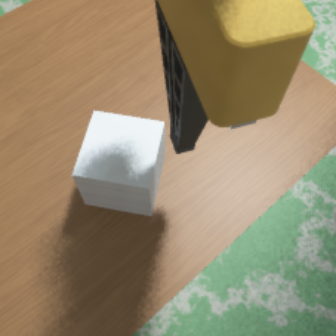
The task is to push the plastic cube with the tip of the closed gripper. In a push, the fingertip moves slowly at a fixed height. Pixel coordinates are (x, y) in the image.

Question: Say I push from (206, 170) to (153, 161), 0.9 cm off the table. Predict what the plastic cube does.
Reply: It slides, and turns counterclockwise by about 20° (seen from above).
